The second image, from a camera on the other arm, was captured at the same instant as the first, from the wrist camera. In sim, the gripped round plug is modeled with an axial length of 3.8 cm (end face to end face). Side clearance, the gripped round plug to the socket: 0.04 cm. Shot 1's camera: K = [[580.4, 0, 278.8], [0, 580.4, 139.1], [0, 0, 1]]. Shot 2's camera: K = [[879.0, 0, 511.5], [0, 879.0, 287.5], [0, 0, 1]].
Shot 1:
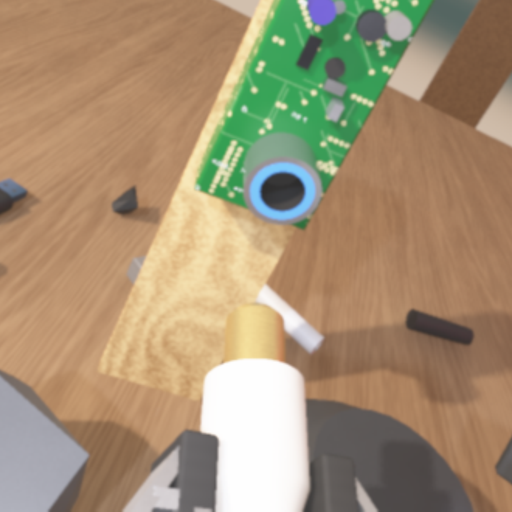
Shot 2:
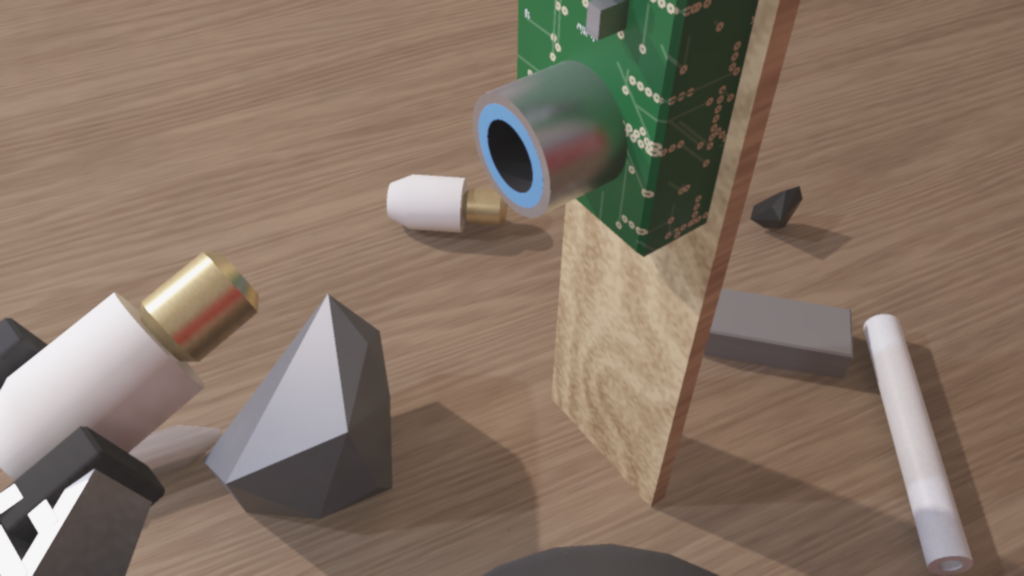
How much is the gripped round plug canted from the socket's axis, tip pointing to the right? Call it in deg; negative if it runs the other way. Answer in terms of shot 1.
1
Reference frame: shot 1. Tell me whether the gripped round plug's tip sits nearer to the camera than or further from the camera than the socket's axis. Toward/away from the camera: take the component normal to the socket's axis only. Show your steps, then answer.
Shot 1: tip at (255, 313), socket at (282, 191)
Shot 2: tip at (240, 274), socket at (509, 156)
Let g be the gap along the axis, d the offset away from shot 1's camera, and s the offset to the right in shot 1
s ≈ -7.2 mm
In shot 1 it looks 23.4 mm out along the axis: 0.51 g + 0.86 d + 0.04 s = 23.4
In shot 2 it looks 42.1 mm out along the axis: 0.89 g + 0.15 d - 0.43 s = 42.1
Solving: g = 43.5 mm, d = 1.7 mm
Final answer: Further
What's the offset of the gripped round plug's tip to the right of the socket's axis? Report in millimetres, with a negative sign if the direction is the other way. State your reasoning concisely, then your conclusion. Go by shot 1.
Tip at (255, 313), socket at (282, 191)
Gap along the axis ≈ 43.4 mm
Pushed straight in, it lands at (255, 199)
Its miss has a component of 27.4 px to the left
Scale that way ≈ 3.79 px/mm
Offset = 27.4 / 3.79 = 7.2 mm
Final answer: -7.2
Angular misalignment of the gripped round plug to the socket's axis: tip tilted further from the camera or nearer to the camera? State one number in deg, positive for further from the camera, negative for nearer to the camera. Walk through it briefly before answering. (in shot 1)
If it were straight, the gripped round plug would be seen about 42° from end-on
It's seen about 59° from end-on
Its rear end leans 59 - 42 = 17° further from the camera, so its tip points nearer to the camera
Final answer: -17
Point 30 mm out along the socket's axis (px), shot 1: (288, 261)
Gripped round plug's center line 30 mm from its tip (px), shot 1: (253, 482)
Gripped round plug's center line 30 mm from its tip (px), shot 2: (64, 420)
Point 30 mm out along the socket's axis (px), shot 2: (337, 233)
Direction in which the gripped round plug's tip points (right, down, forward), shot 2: [0.71, -0.66, 0.24]
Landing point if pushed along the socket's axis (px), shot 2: (489, 163)
